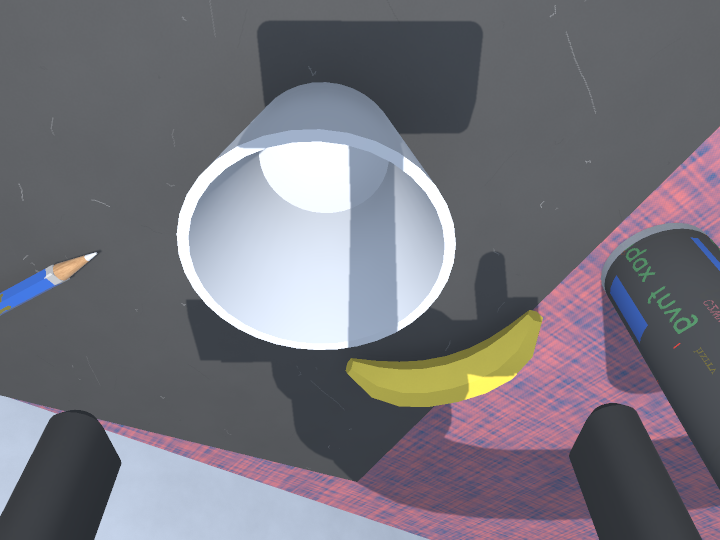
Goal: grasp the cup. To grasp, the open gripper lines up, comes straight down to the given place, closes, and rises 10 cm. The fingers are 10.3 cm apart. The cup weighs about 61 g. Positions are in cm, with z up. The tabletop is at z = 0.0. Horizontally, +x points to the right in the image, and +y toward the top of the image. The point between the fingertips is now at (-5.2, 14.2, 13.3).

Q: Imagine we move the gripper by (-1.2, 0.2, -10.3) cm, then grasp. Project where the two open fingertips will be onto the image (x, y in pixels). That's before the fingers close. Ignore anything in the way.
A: (175, 187) and (451, 187)

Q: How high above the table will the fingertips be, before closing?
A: 3.0 cm

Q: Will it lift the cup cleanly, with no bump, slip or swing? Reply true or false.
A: true

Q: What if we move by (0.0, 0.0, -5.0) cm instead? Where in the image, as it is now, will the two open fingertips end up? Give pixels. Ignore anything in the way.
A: (172, 286) and (517, 284)

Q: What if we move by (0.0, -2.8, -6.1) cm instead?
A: (199, 325) and (493, 323)

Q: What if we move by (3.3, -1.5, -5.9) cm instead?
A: (291, 300) and (600, 298)

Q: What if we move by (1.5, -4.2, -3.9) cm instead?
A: (239, 402) and (546, 398)

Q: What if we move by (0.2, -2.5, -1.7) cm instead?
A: (169, 431) and (537, 426)
